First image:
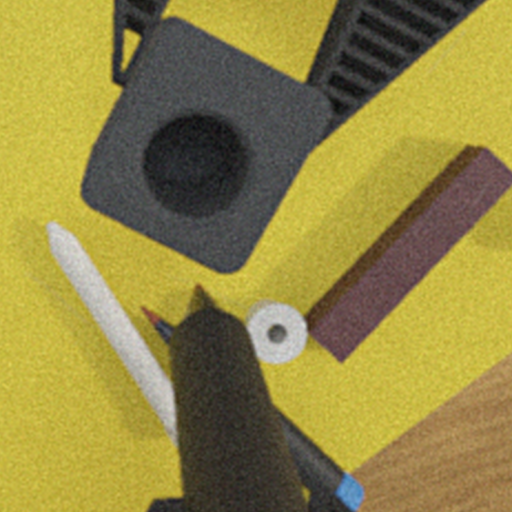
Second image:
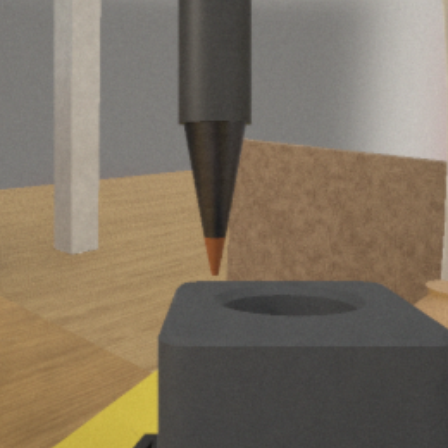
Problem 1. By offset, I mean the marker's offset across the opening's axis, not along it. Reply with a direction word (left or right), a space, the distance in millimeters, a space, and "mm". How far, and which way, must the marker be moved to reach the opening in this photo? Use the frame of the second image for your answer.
right 14 mm
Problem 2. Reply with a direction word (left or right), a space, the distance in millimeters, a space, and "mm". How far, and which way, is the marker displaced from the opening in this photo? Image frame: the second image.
left 14 mm
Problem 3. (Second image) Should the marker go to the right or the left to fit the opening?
It should go to the right.
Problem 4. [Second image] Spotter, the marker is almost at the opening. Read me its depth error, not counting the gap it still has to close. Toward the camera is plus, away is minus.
-23 mm
